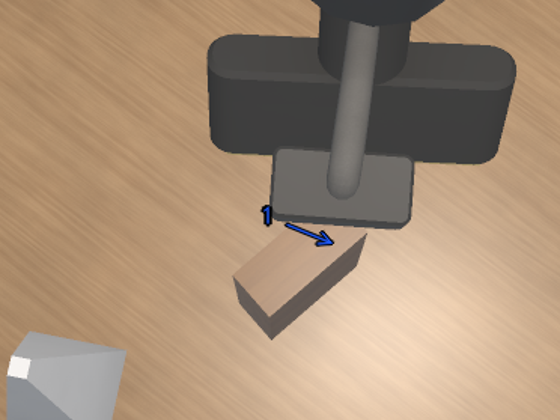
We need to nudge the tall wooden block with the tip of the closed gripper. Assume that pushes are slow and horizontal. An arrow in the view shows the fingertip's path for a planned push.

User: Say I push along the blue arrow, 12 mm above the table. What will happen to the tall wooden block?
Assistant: It slides, and turns clockwise by about 25° (seen from above).
